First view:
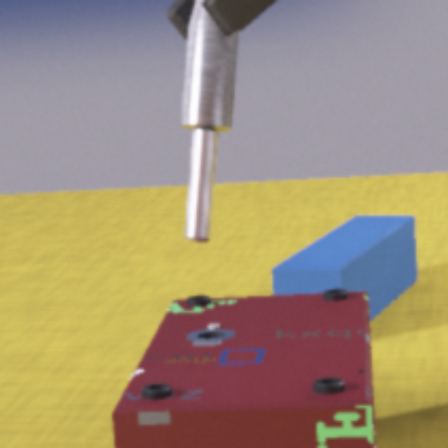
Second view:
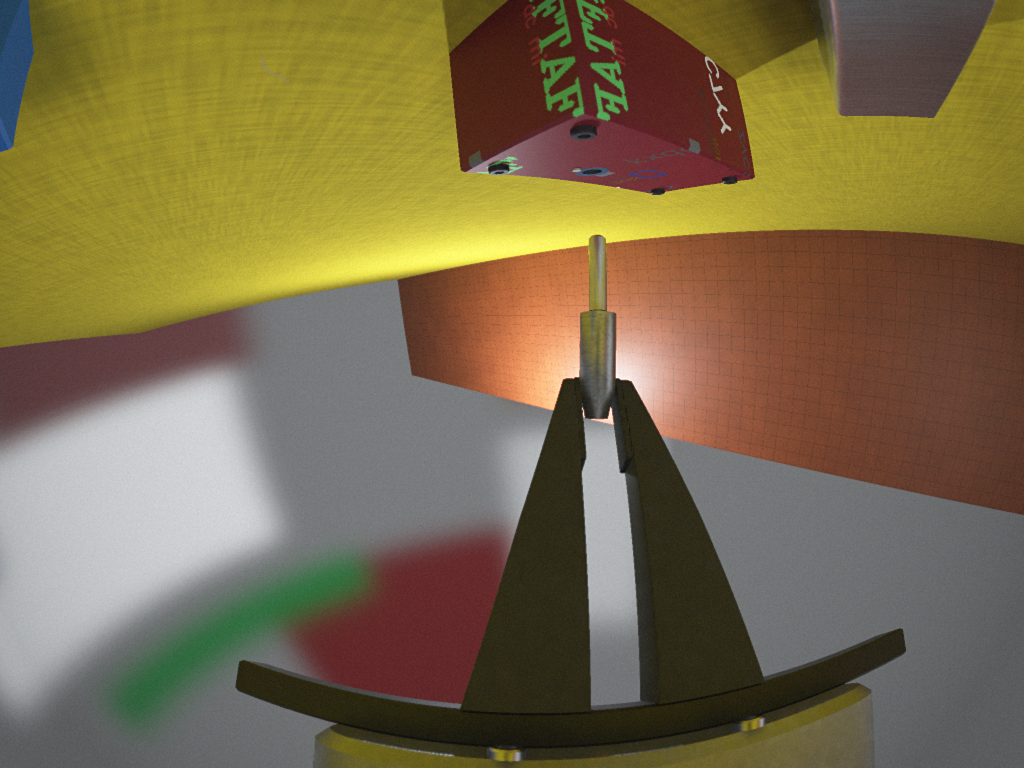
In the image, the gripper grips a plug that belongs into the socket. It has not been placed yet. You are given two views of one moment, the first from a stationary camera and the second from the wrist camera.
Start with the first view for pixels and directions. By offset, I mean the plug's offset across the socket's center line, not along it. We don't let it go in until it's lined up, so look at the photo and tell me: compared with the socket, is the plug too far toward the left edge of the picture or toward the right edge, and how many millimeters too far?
Toward the left edge, 1.1 mm
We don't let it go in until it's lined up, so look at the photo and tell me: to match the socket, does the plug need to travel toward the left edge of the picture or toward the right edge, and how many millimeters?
Toward the right edge, 1.1 mm
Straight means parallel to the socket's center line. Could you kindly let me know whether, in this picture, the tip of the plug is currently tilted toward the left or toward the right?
The tip is tilted toward the left.
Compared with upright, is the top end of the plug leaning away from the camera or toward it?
away
